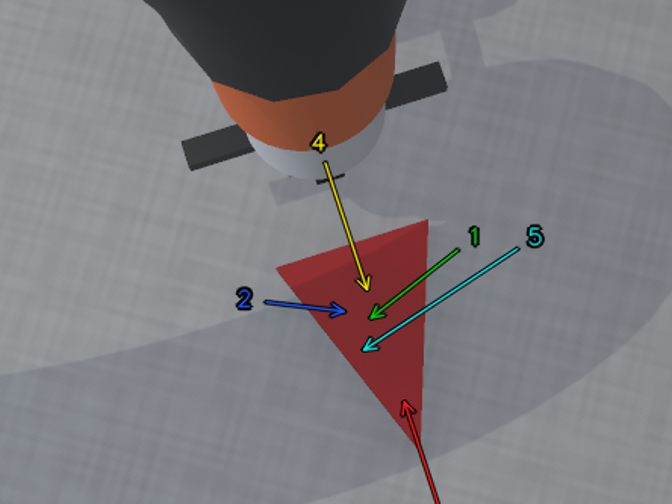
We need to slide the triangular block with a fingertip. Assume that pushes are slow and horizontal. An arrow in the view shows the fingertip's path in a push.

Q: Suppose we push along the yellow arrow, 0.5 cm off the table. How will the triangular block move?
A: It slides along with almost no turn.
